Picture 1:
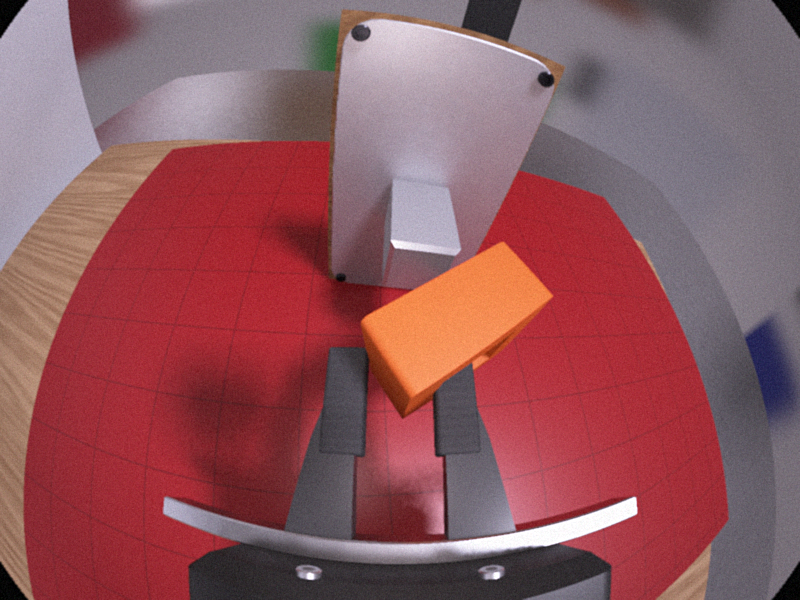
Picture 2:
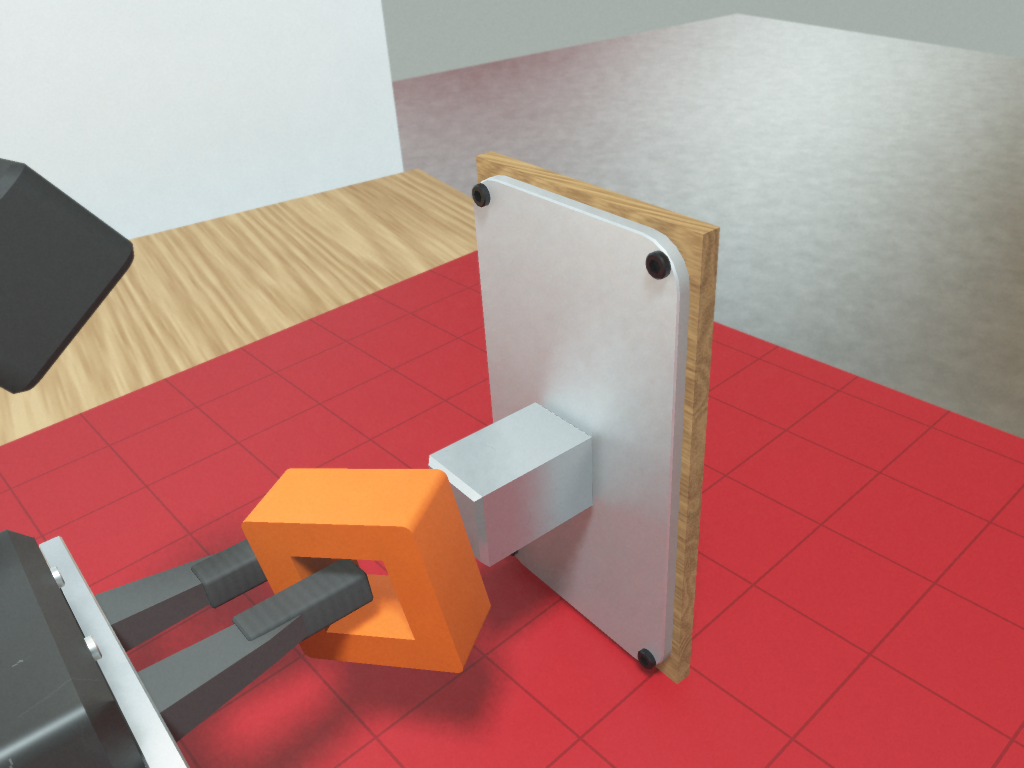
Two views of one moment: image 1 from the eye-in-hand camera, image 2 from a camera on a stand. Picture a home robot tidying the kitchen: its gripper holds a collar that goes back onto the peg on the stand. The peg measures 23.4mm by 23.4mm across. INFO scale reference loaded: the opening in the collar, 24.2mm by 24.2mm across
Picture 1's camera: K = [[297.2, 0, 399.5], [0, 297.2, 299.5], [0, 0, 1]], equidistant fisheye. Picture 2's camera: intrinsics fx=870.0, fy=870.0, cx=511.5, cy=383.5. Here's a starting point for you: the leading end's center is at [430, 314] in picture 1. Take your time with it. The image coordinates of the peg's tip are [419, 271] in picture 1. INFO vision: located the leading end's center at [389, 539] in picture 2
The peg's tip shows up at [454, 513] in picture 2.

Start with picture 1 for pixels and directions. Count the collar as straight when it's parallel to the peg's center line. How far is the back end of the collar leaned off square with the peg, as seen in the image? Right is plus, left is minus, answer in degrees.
32°
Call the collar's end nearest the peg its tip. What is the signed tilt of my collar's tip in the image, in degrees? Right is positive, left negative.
-32°
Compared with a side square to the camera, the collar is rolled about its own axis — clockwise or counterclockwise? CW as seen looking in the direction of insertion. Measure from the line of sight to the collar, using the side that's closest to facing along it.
Clockwise
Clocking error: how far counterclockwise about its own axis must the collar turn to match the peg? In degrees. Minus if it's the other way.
-10
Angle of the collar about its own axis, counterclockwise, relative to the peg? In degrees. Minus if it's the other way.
+10
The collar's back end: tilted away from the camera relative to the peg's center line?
Yes
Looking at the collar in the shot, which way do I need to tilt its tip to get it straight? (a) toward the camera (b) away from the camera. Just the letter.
b
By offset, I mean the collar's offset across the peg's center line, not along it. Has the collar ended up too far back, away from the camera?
No
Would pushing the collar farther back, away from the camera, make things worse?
No
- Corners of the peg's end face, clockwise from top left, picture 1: [395, 247], [455, 255], [439, 291], [386, 285]
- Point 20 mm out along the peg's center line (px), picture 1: [421, 320]
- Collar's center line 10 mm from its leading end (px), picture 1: [450, 341]
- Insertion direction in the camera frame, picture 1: [0.00, -0.82, 0.57]
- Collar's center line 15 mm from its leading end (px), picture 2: [362, 583]
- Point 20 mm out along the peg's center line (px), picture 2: [389, 549]
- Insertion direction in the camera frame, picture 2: [0.78, -0.37, 0.50]
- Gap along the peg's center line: 20 mm
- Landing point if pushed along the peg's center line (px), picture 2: [456, 503]
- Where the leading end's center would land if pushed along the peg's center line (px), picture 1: [426, 263]
